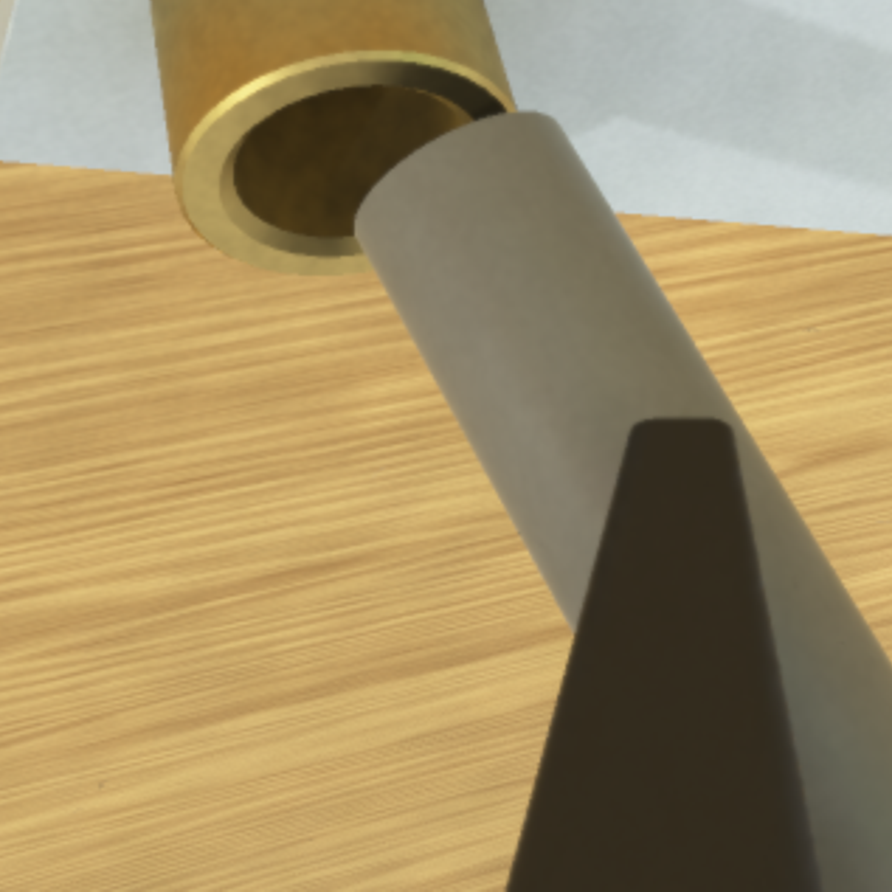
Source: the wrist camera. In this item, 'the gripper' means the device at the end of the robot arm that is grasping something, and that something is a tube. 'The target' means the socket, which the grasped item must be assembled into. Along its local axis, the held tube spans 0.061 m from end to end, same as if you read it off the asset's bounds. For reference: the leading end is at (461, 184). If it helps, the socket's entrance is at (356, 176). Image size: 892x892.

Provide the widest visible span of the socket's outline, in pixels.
241
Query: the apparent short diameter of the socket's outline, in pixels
148
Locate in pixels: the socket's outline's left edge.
(237, 203)
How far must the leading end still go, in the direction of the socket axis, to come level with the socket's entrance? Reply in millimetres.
2.4 mm
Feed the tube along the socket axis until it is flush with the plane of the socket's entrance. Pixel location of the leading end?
(453, 155)
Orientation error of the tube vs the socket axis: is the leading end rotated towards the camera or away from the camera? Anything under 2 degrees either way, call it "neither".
towards
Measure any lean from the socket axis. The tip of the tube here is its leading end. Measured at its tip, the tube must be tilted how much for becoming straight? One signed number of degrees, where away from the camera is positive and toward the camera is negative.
+12°
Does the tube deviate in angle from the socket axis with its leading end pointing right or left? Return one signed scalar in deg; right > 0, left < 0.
-14
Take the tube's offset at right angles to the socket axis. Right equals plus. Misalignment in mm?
6.1 mm
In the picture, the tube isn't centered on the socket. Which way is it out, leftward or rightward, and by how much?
Rightward, 6.1 mm
